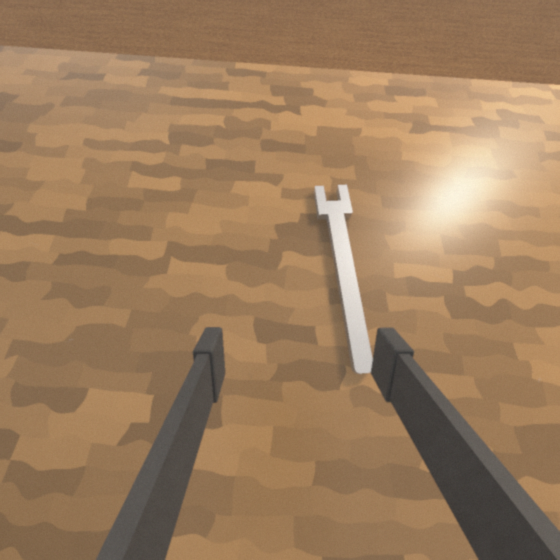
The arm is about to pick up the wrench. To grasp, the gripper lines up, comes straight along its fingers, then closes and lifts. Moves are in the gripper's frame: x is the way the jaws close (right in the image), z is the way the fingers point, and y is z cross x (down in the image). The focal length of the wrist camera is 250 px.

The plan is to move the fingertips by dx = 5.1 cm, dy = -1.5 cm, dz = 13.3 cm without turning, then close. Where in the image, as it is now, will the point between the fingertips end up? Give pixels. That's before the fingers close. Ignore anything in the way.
[342, 250]

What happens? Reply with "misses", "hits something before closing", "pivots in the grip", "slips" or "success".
success
